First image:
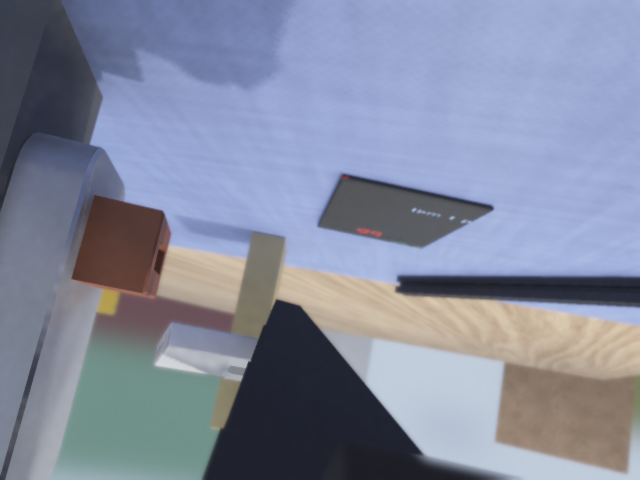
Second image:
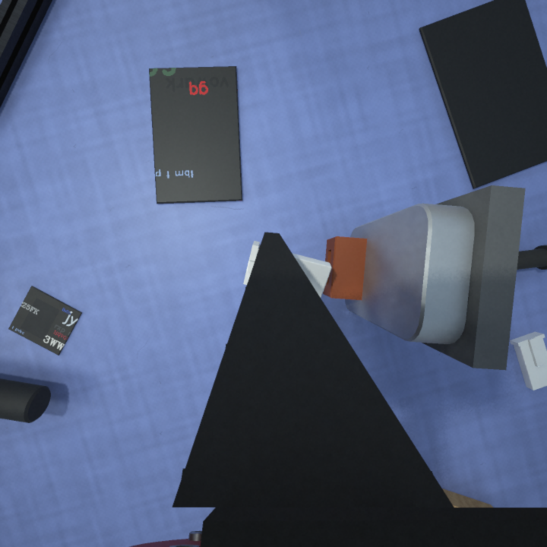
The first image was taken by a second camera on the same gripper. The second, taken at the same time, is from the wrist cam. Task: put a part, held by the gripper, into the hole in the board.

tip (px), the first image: (161, 344)
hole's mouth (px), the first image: (159, 259)
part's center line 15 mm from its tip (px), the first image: (241, 358)
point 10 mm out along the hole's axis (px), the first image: (211, 270)
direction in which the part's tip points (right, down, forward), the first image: [-0.91, -0.24, -0.34]
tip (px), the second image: (325, 281)
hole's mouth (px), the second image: (328, 267)
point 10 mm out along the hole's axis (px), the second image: (303, 265)
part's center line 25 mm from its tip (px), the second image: (254, 264)
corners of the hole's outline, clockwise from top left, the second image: (328, 250), (331, 249), (328, 284), (325, 283)
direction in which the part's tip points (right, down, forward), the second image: [0.97, 0.25, 0.04]
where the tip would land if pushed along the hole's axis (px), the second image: (337, 282)
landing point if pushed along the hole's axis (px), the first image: (137, 339)

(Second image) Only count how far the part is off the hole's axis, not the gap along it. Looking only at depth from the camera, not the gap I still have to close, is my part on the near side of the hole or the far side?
It's on the near side.

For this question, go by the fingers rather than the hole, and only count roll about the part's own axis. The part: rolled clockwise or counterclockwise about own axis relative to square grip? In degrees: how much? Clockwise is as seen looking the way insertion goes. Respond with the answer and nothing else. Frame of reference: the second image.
counterclockwise, 29 deg

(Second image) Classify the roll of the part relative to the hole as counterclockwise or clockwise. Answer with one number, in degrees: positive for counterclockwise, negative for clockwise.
-21

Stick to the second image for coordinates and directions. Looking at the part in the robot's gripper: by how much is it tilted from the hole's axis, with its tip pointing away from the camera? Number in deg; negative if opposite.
0

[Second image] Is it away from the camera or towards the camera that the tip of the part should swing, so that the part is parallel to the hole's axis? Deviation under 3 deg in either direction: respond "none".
none

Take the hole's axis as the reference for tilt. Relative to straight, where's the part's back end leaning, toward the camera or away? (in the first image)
It's leaning away from the camera.

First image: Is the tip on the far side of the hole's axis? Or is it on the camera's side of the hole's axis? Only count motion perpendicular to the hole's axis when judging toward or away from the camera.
camera's side
